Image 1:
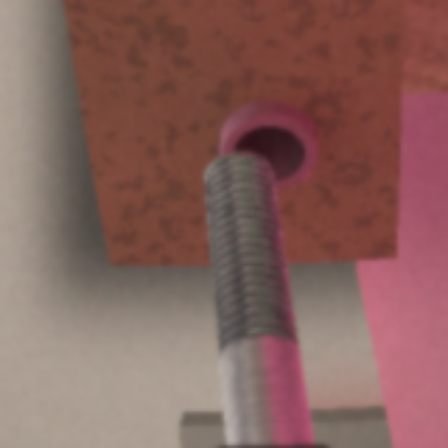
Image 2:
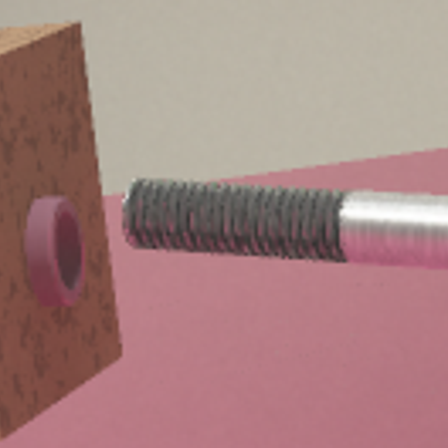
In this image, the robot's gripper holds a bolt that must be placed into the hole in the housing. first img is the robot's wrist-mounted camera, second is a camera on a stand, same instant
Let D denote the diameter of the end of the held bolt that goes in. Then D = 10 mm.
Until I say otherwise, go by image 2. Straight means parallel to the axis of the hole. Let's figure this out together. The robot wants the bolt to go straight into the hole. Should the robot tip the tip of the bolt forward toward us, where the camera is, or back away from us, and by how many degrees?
Forward toward us, 6 degrees.

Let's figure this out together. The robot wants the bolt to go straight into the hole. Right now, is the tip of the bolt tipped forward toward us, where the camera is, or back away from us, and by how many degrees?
Back away from us, 6 degrees.

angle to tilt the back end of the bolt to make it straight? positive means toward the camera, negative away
-6°

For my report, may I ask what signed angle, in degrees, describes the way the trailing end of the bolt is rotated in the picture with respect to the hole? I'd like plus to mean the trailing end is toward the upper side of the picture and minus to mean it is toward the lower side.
-7°

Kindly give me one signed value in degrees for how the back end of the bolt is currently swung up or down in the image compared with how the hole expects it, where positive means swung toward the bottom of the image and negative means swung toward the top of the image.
+7°

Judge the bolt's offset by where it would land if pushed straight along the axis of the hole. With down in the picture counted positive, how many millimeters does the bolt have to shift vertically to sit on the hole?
4.5 mm

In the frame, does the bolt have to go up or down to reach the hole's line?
It has to go down in the frame.

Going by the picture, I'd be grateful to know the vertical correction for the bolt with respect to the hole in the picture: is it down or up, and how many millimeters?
Down, 4.5 mm

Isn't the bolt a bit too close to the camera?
No

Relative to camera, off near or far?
Far
